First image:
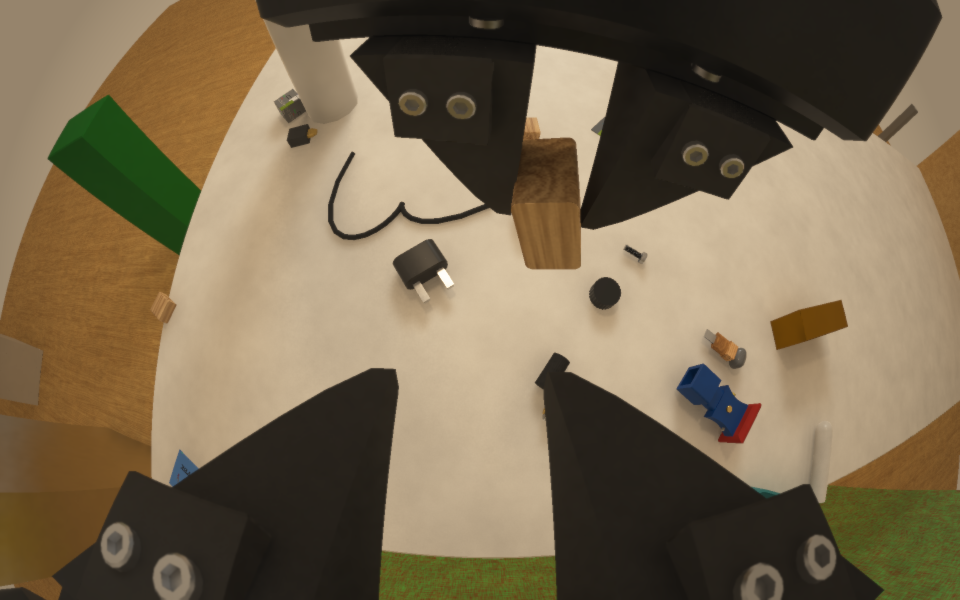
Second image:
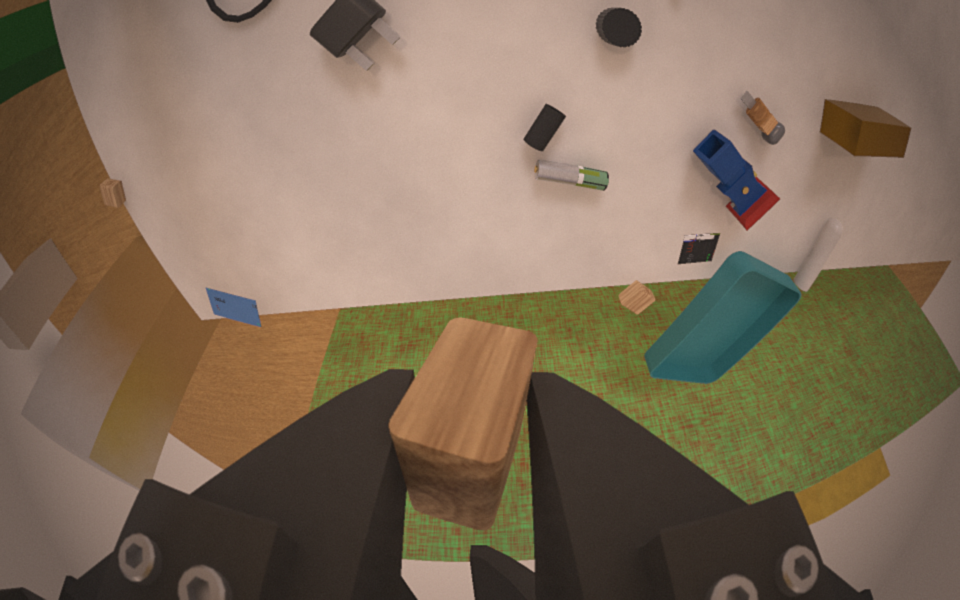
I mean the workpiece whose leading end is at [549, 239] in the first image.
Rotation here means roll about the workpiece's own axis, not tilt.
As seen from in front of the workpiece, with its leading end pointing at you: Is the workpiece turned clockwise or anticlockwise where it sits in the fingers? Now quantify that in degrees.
anticlockwise, 17 deg
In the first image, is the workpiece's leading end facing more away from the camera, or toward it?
toward
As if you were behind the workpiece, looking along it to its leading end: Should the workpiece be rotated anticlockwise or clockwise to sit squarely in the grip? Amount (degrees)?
anticlockwise, 17 deg
